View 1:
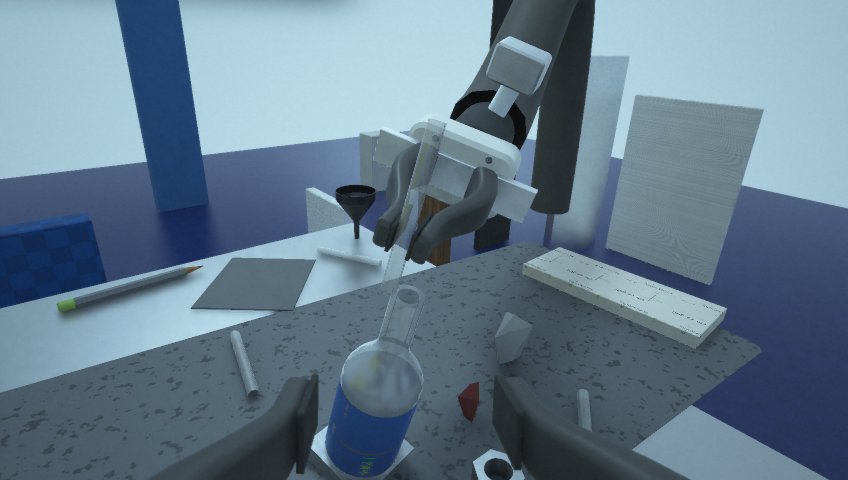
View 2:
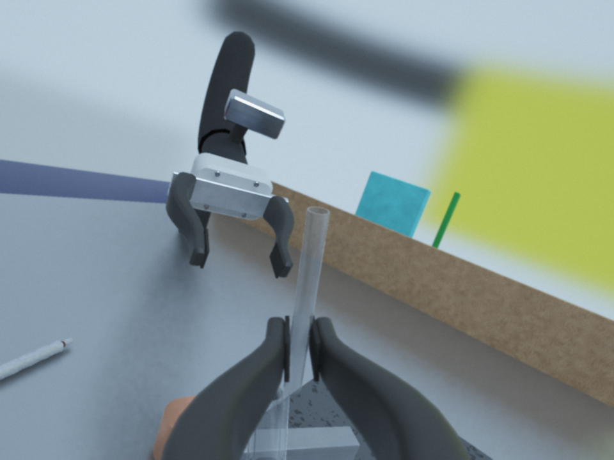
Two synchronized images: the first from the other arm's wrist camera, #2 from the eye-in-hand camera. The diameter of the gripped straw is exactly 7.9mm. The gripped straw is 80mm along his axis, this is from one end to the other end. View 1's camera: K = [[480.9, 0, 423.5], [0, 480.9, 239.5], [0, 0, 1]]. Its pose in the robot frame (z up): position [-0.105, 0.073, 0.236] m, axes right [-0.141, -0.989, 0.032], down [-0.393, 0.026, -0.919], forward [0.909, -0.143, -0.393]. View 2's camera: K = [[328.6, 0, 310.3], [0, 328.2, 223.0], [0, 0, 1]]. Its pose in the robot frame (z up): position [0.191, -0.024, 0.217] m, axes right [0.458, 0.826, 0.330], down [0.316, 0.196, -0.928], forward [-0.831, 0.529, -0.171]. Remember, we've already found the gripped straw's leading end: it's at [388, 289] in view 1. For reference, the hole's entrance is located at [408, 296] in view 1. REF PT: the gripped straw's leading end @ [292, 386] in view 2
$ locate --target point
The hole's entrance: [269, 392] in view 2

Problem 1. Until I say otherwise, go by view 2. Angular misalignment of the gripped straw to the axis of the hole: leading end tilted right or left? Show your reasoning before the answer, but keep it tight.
Leading end at [292, 386]
50 mm back along its center line: [307, 285]
If it were straight, that would be at [299, 272]
The difference has a component of 7.1 px right
At about 2.53 px/mm, that's 7.1 / 2.53 = 2.8 mm
Its rear end leans asin(2.8 / 50) = 3° that way, so its leading end points left
Answer: Left

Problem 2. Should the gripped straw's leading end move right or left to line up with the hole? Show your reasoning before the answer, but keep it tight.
Leading end at [292, 386], hole at [269, 392]
Gap along the axis ≈ 1.2 mm
Pushed straight in, it lands at [292, 388]
Its miss has a component of 22.2 px right
Scale that way ≈ 2.36 px/mm
Offset = 22.2 / 2.36 = 9.4 mm
Answer: Left

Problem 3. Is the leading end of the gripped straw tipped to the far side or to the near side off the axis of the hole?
Far side

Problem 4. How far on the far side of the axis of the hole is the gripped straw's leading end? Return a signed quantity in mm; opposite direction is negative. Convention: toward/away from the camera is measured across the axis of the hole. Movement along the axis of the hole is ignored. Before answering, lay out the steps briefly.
View 2: leading end at [292, 386], hole at [269, 392]
View 1: leading end at [388, 289], hole at [408, 296]
Let g be the gap along the axis, d the offset away from view 2's camera, and s the offset to the right in view 2
s ≈ 9.4 mm
In view 2 it looks 2.6 mm out along the axis: 0.83 g + 0.55 d - 0.02 s = 2.6
In view 1 it looks 0.0 mm out along the axis: 0.78 g - 0.62 d + 0.11 s = 0.0
Solving: g = 1.2 mm, d = 3.2 mm
Answer: 3.2

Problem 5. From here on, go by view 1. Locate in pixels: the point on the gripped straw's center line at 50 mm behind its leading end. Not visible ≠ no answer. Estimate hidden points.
[418, 188]

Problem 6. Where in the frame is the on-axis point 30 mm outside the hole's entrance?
[424, 244]

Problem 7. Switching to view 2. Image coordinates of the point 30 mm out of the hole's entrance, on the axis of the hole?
[273, 323]

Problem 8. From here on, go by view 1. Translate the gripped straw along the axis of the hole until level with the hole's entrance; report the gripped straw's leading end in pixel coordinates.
[388, 291]
